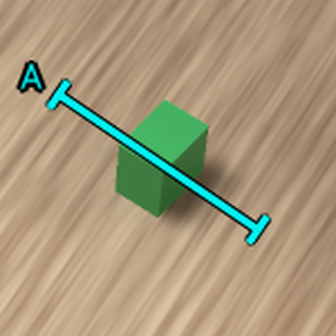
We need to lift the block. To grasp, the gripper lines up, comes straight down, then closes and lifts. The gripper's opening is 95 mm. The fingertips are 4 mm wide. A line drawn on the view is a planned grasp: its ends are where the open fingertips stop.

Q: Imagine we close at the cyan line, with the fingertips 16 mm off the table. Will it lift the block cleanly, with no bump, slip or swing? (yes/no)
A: yes
